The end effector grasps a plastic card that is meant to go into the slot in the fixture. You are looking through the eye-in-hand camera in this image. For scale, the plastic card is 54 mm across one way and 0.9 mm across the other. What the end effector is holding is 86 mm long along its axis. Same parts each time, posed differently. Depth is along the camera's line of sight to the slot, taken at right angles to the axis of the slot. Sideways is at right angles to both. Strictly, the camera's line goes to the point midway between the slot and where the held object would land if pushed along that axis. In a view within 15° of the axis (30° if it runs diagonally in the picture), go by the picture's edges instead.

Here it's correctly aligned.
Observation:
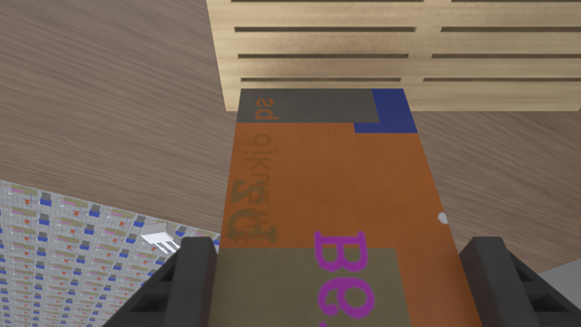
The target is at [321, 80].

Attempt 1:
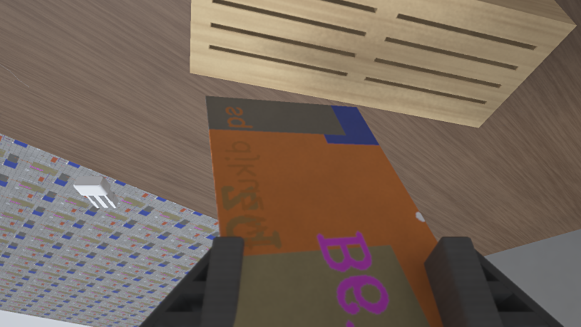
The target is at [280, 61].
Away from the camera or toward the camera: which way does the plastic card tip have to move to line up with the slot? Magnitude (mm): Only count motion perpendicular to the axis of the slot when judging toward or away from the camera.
2 mm away
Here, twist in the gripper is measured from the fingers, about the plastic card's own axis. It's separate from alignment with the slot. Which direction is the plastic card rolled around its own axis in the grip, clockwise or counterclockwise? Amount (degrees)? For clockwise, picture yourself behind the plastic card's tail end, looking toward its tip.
14.7° clockwise
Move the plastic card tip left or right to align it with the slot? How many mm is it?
3 mm left
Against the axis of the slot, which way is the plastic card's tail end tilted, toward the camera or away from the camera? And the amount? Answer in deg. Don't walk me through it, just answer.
7.3° toward
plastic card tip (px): [286, 102]
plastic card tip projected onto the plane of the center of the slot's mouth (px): [288, 57]
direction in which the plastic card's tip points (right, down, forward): [-0.23, -0.67, 0.70]

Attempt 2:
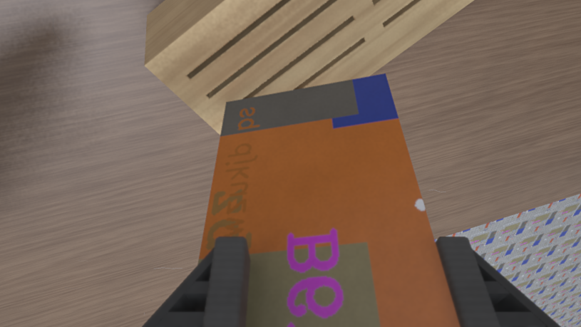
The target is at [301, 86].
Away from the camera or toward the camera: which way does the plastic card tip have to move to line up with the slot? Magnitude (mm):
5 mm away
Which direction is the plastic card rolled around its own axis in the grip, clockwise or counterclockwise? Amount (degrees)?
13.0° counterclockwise
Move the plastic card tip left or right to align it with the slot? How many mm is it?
0 mm
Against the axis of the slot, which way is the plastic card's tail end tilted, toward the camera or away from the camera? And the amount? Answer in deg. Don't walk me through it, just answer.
1.0° away
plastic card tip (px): [303, 88]
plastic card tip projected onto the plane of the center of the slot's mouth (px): [295, 77]
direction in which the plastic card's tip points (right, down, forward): [0.00, -0.75, 0.67]

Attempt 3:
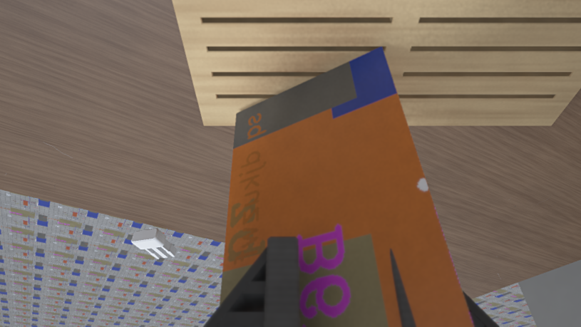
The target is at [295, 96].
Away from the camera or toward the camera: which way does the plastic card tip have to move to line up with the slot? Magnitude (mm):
7 mm away
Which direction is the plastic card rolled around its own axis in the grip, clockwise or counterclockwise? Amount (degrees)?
30.3° counterclockwise
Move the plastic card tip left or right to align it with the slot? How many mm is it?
3 mm left
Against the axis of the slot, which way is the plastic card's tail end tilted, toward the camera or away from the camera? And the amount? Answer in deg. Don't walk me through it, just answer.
2.5° away
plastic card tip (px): [303, 83]
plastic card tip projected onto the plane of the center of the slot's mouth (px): [303, 79]
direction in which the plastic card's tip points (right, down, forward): [-0.03, -0.77, 0.63]

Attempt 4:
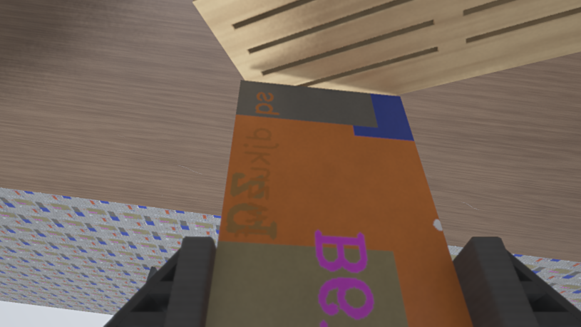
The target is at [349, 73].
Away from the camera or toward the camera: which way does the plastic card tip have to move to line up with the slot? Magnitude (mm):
4 mm toward
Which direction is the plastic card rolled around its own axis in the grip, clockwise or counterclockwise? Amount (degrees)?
7.4° clockwise
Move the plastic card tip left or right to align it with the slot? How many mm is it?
9 mm right
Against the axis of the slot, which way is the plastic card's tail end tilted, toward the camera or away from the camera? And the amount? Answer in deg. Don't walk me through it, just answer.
1.9° toward
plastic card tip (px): [321, 88]
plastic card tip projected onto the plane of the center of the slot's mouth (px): [322, 82]
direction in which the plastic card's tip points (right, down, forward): [0.00, -0.75, 0.67]

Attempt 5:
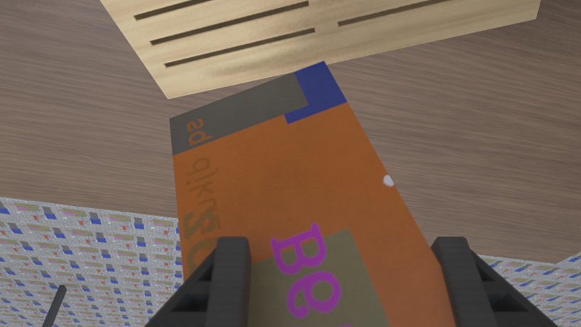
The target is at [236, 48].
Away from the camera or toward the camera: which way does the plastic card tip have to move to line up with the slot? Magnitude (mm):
5 mm toward
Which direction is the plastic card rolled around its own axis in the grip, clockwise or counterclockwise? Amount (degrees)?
13.4° counterclockwise
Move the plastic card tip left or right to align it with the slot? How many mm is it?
5 mm left
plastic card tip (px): [246, 90]
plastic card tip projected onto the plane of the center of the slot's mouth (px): [250, 62]
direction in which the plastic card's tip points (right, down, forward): [-0.27, -0.73, 0.62]

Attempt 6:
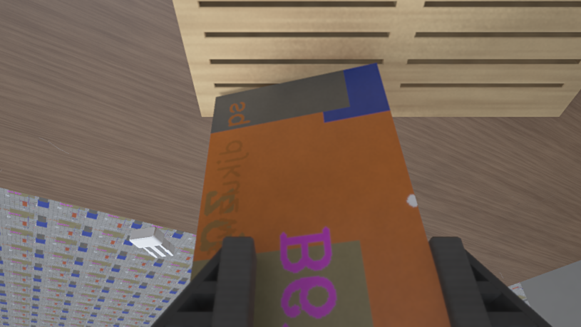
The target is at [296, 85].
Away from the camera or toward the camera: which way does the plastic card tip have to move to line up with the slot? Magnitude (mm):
3 mm away
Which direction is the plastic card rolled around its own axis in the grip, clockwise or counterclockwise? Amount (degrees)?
14.2° counterclockwise
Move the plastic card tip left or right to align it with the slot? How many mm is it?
1 mm right
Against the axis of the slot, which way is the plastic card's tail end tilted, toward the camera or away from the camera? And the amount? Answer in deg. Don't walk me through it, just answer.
3.5° away
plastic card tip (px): [293, 81]
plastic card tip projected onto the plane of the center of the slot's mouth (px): [293, 78]
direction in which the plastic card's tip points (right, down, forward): [-0.03, -0.78, 0.62]

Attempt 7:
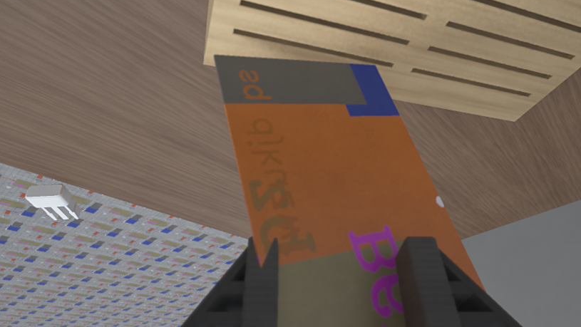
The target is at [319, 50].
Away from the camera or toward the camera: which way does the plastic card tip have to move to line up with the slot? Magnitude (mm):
3 mm away
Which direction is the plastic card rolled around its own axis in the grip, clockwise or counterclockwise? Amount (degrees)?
21.2° clockwise
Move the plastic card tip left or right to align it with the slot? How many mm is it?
6 mm right
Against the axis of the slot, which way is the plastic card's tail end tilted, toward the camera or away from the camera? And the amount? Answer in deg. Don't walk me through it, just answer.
11.0° away
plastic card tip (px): [302, 60]
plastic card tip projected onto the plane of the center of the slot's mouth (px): [300, 45]
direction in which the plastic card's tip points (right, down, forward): [-0.26, -0.85, 0.45]
